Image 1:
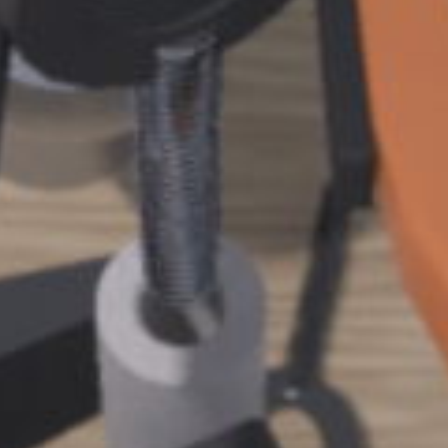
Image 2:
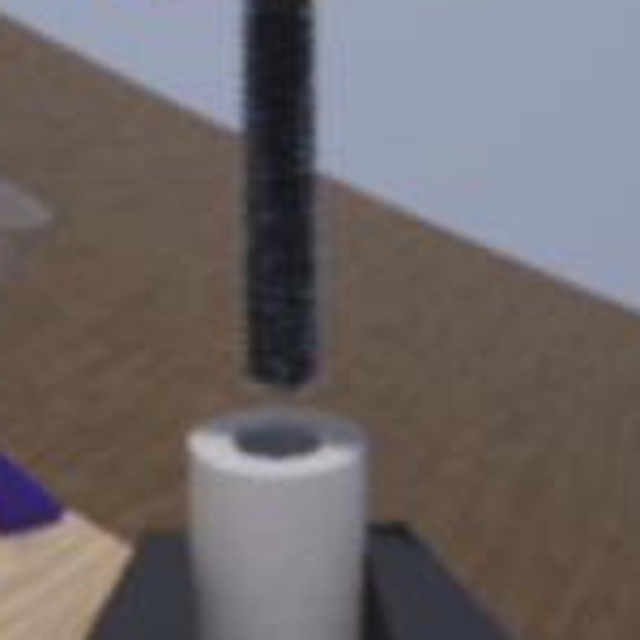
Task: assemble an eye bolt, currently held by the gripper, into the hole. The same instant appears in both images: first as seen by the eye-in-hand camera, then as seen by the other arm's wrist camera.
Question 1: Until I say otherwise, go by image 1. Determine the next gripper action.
It's lined up and straight, so guide it straight in.
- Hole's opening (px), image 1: [182, 303]
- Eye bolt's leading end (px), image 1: [180, 270]
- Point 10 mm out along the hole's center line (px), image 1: [181, 236]
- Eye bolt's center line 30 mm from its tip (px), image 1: [175, 32]
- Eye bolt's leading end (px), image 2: [278, 379]
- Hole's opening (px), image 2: [278, 439]
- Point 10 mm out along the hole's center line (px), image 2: [278, 319]
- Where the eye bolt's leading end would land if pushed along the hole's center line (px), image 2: [278, 440]
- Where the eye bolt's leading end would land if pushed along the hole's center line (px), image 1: [180, 304]

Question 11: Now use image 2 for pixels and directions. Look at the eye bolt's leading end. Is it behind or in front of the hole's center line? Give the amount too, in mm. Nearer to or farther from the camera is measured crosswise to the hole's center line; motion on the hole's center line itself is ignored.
In front, 0.1 mm
